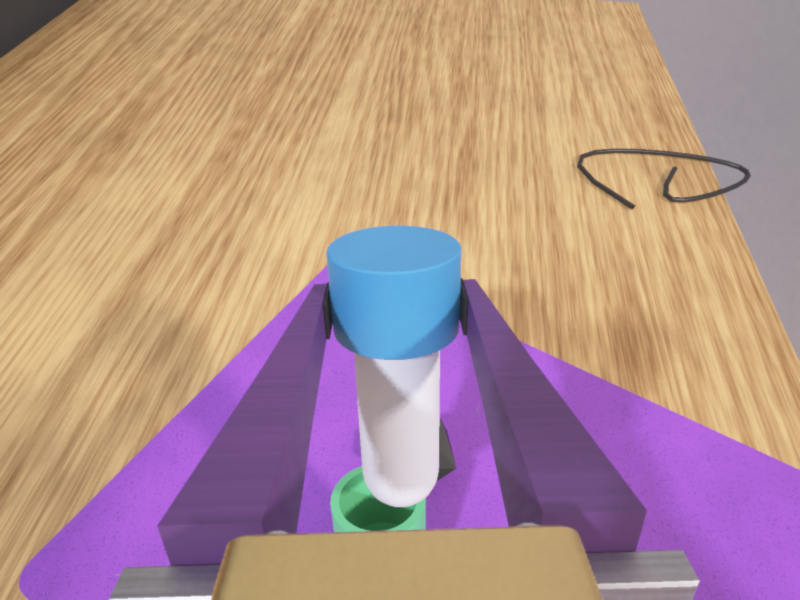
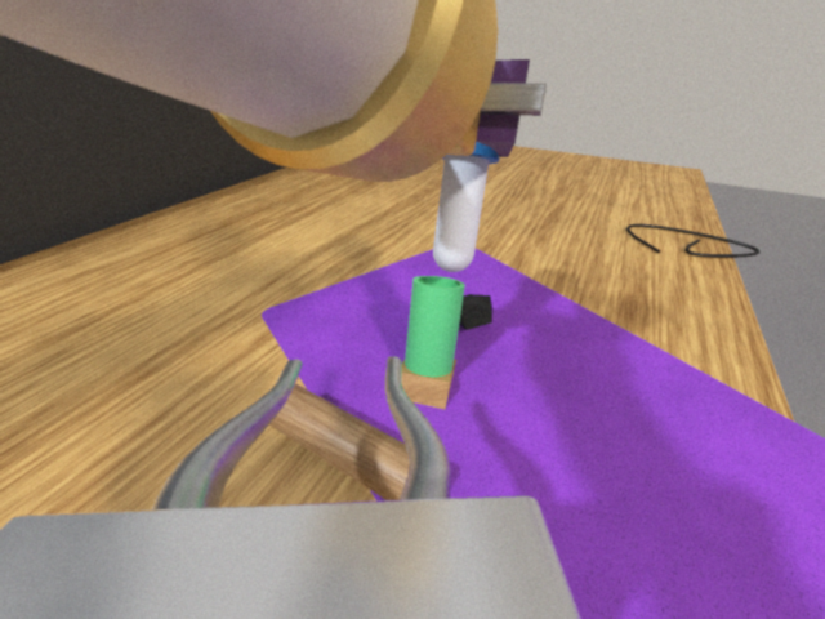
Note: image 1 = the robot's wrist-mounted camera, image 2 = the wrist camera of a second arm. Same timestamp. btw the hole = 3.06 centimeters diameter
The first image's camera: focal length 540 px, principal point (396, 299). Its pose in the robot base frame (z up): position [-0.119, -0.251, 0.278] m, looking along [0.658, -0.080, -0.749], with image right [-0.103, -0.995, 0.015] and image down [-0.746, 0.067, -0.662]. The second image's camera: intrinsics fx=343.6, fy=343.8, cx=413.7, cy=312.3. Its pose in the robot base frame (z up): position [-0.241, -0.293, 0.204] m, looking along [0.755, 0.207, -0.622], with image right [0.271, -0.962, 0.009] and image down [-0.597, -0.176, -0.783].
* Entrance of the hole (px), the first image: (378, 497)
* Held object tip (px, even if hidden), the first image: (401, 494)
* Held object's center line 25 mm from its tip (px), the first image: (399, 441)
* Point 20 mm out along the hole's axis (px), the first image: (375, 459)
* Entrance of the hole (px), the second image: (438, 281)
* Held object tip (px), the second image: (450, 271)
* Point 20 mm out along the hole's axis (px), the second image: (442, 253)
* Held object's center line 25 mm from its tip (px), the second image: (456, 233)
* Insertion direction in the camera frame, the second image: [-0.10, 0.94, 0.32]
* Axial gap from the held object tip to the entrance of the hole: 10 mm
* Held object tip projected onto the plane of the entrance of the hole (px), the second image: (448, 286)
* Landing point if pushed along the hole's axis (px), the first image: (401, 513)
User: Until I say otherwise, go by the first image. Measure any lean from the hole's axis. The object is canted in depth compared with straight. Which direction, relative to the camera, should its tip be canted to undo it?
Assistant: Away from the camera
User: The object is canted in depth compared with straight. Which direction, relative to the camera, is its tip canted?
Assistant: Toward the camera
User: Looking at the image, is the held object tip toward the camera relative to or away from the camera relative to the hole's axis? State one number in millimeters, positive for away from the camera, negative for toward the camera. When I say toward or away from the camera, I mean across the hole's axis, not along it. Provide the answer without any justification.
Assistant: -8
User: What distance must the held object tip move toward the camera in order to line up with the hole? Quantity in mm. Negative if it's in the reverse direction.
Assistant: -8
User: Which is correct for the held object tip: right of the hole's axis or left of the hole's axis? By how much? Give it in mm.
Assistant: Right, 9 mm
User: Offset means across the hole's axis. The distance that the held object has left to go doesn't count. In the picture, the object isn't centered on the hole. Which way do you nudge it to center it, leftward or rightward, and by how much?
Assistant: Leftward, 9 mm
